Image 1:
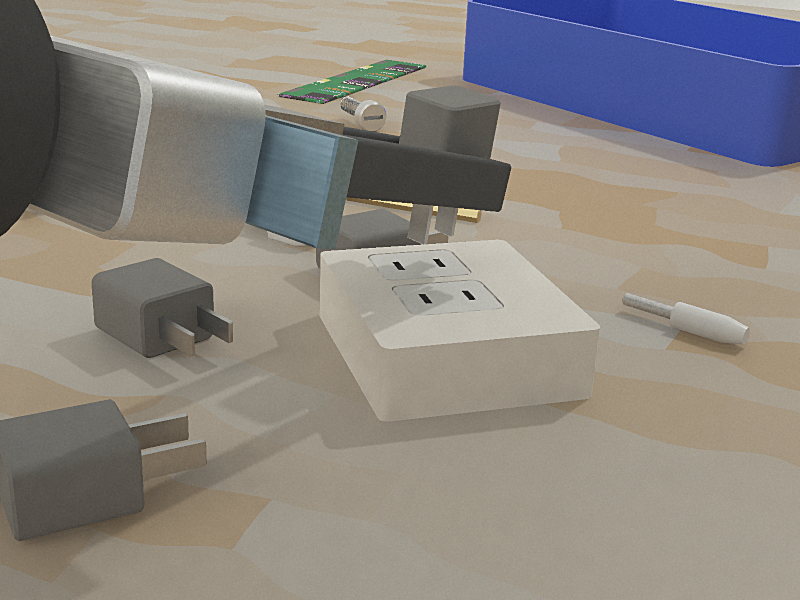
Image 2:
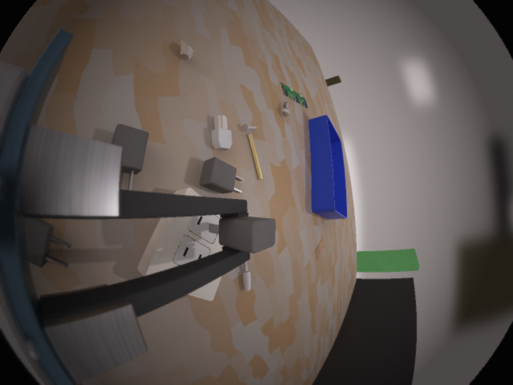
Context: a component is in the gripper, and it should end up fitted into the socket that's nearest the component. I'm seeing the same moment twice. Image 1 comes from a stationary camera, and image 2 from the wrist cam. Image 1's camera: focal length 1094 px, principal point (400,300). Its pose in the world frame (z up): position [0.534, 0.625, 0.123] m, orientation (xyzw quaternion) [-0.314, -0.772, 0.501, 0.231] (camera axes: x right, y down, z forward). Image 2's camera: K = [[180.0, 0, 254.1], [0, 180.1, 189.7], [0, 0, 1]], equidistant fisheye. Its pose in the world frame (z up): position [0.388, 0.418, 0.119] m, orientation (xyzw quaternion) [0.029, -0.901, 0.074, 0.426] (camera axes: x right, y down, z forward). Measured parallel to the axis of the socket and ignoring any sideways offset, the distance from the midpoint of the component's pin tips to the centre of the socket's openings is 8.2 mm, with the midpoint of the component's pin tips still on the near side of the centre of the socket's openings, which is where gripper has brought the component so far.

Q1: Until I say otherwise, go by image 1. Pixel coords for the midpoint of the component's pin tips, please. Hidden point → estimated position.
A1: (430,237)

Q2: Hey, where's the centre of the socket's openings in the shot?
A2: (419,264)

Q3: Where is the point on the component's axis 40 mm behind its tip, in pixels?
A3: (453,105)

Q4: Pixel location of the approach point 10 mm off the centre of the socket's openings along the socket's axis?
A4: (420,232)

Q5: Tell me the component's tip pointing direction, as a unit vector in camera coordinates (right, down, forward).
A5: [-0.15, 0.90, 0.41]

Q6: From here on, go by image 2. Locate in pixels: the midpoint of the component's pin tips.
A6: (215,226)

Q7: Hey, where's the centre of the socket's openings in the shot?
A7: (206,224)

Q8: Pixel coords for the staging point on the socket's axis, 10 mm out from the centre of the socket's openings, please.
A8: (214,225)

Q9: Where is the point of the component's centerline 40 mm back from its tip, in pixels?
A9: (261,234)

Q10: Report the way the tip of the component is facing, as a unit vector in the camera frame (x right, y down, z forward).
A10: [-0.81, 0.01, 0.59]

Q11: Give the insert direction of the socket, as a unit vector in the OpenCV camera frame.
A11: [-0.77, 0.11, 0.63]

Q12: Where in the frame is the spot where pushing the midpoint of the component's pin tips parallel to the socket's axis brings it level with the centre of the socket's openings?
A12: (209,226)

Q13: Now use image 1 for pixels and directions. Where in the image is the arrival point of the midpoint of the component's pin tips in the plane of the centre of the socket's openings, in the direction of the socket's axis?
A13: (429,263)

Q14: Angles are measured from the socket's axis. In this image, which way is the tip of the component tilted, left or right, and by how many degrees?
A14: Left, 6 degrees

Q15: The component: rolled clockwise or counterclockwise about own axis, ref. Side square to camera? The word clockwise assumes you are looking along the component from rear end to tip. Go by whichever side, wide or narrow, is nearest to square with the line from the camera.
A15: Clockwise

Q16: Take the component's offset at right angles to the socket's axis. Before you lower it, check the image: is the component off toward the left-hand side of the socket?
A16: No

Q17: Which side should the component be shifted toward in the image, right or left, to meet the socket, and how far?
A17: Left, 3.0 mm

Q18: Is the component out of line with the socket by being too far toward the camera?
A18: No

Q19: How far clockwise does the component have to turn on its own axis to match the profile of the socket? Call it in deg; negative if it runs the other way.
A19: 33

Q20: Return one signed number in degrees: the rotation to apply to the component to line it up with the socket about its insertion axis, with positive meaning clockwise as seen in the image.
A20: 33

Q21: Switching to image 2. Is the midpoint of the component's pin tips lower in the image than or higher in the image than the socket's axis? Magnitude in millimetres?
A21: Lower, 1.1 mm

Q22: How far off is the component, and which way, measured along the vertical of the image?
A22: 1.1 mm toward the bottom
